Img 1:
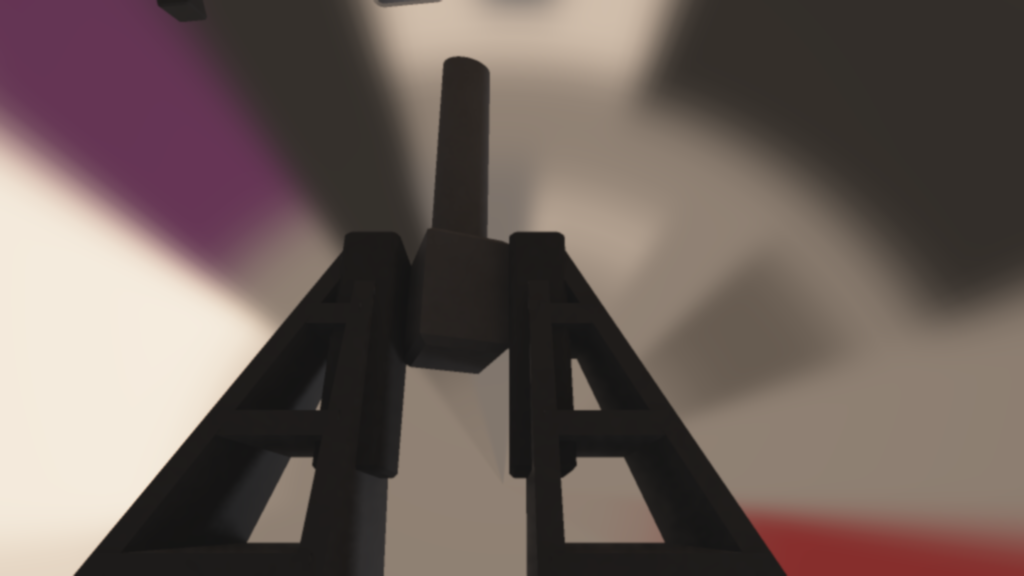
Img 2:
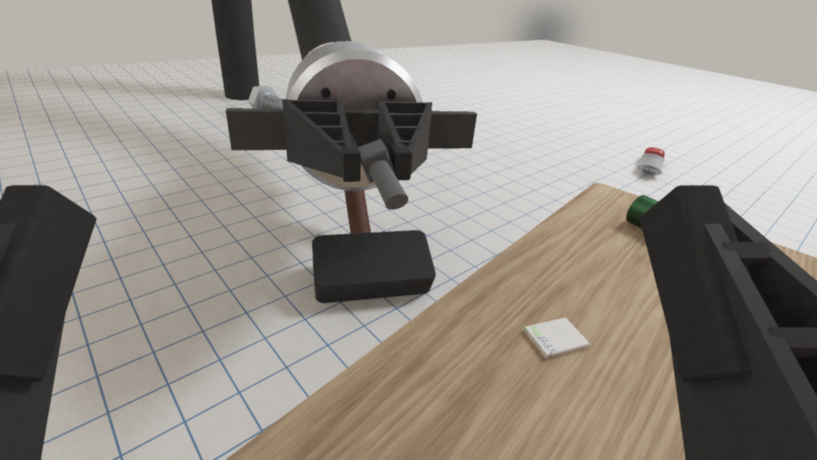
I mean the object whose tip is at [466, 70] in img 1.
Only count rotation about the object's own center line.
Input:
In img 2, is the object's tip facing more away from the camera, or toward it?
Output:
toward

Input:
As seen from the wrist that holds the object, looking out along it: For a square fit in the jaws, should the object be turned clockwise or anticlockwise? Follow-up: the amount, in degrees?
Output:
21° anticlockwise

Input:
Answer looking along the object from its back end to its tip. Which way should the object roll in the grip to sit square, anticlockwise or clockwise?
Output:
anticlockwise
